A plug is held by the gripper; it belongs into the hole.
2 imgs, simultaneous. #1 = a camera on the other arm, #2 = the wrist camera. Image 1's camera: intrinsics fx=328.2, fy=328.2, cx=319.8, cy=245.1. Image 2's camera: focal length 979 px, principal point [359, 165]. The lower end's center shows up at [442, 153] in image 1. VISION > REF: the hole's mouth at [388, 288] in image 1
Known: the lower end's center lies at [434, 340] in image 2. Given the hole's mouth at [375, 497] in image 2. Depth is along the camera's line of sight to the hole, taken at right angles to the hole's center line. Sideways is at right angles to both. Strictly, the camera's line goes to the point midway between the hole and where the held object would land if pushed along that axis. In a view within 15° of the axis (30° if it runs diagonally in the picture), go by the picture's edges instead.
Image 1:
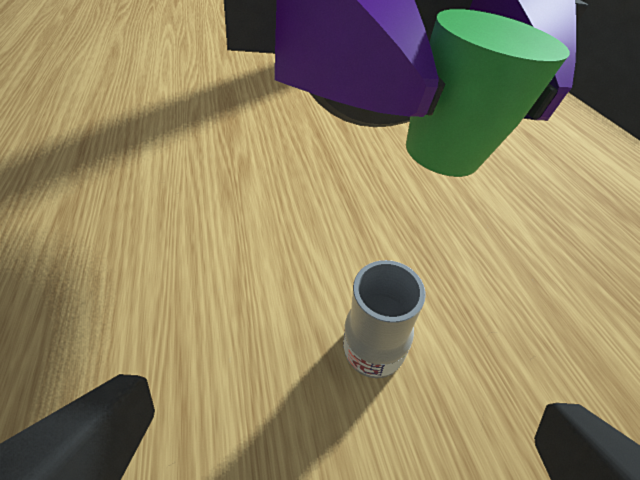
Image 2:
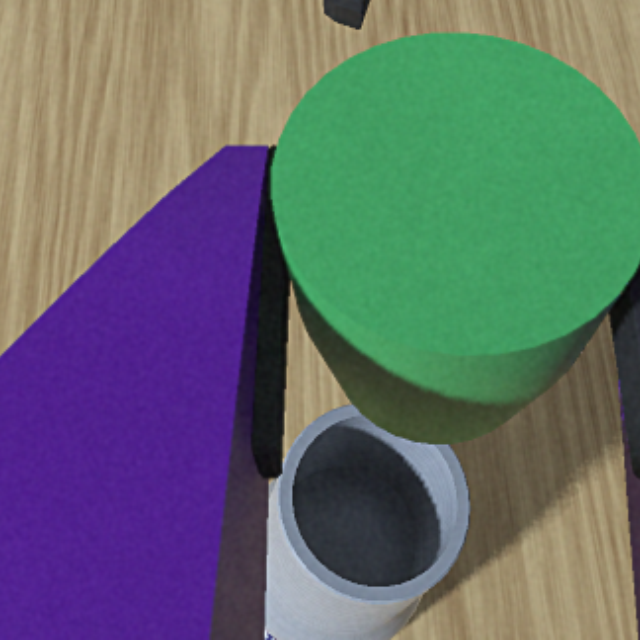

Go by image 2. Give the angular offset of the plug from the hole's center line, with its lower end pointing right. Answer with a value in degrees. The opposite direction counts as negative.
10
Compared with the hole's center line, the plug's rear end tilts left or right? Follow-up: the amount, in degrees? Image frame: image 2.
Left, 10 degrees
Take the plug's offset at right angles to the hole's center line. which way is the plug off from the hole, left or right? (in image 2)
left
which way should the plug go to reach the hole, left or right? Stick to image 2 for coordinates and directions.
right
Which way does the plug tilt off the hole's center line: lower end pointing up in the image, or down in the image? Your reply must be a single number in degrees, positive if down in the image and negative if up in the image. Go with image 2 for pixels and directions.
0
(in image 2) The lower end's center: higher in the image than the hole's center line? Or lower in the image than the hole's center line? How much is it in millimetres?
Lower, 2.6 mm
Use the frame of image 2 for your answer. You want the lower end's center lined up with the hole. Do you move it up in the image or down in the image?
Up
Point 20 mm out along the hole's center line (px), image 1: [395, 264]
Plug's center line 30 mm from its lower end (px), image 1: [497, 41]
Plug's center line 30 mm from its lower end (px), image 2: [459, 188]
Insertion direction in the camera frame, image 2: [-0.17, 0.54, 0.82]
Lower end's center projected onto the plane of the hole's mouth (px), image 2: [331, 511]
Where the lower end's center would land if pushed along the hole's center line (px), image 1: [402, 281]
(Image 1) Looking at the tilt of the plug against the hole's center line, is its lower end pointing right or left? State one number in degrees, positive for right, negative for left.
-9
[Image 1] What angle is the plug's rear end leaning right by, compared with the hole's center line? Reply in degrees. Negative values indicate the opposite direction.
9
